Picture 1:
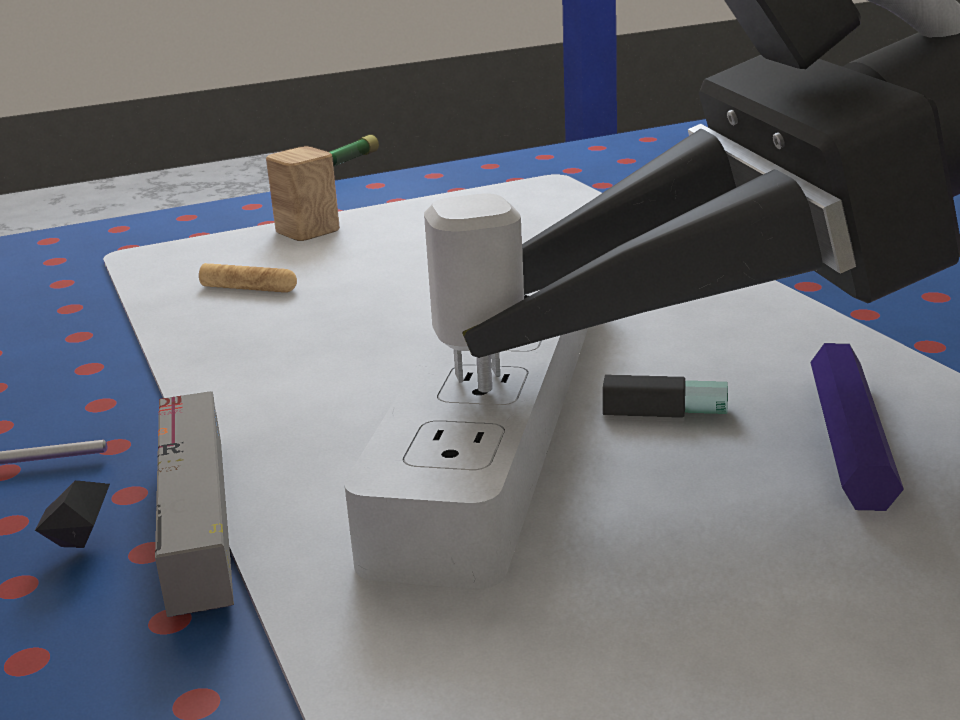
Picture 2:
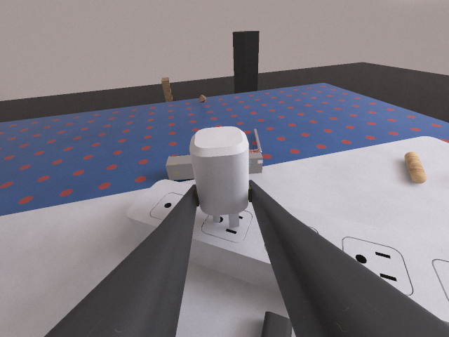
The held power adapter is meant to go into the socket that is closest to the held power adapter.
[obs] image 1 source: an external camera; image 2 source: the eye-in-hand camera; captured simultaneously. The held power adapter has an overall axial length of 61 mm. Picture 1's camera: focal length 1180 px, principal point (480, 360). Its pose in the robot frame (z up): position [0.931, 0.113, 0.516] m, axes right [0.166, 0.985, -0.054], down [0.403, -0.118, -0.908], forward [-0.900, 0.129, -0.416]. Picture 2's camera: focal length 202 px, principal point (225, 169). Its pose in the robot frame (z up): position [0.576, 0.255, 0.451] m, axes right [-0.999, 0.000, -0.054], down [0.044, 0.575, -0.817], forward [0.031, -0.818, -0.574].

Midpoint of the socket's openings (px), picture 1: (483, 384)
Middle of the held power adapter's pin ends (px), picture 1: (481, 382)
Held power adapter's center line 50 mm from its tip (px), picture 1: (473, 239)
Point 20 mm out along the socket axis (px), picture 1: (480, 328)
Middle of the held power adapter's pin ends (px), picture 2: (225, 219)
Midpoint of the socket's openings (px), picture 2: (227, 221)
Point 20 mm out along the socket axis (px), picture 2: (225, 199)
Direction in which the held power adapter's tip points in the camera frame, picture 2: [0.06, 0.82, 0.57]
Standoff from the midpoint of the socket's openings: 1.1 mm
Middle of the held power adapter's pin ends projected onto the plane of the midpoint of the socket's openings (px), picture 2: (225, 220)
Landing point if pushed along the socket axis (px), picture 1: (481, 385)

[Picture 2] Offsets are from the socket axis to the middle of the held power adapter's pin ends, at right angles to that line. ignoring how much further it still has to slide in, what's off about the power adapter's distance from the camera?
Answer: it's too far

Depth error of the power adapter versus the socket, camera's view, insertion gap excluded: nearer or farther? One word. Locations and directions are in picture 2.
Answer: farther

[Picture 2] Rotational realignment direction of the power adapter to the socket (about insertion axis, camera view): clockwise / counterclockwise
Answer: clockwise

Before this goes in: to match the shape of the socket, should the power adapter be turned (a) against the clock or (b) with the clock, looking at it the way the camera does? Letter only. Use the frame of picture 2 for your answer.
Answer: b
